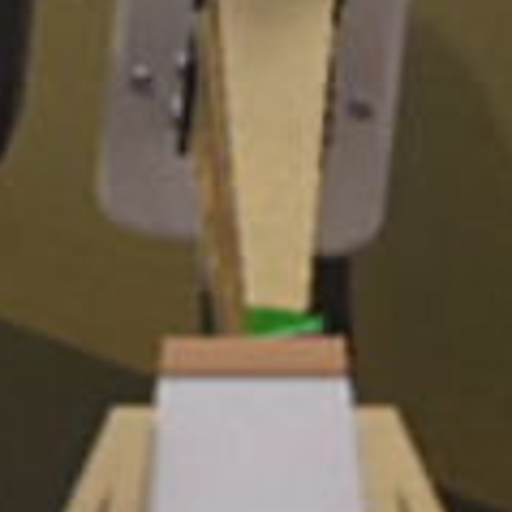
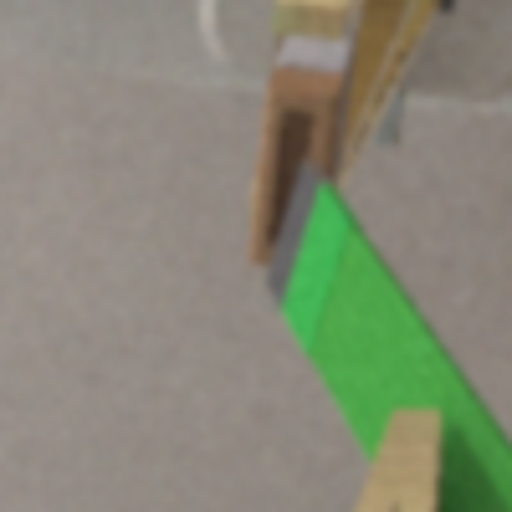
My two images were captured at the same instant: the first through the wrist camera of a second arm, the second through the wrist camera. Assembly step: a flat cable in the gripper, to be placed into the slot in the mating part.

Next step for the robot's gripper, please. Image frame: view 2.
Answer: Tilt the flat cable's tail end 25 deg left, pivoting on its tip. Turn it 12 deg counterclockwise, as seen from its tail end. Move the flat cable 0.8 mm left and 0.7 mm to the near side. Then push it straight in.
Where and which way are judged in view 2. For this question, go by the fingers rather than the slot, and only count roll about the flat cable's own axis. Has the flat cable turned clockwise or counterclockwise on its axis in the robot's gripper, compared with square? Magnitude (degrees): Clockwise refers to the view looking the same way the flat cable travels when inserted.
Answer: clockwise, 19 deg
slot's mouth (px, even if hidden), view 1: (253, 372)
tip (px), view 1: (263, 346)
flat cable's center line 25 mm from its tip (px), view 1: (272, 337)
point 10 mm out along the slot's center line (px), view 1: (253, 309)
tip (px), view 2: (291, 221)
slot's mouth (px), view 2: (291, 181)
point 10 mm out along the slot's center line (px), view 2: (274, 239)
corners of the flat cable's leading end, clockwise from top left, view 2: (304, 159), (316, 160), (278, 283), (265, 282)
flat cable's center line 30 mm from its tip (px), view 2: (447, 469)
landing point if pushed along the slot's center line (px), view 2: (299, 192)
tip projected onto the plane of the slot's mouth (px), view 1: (263, 381)
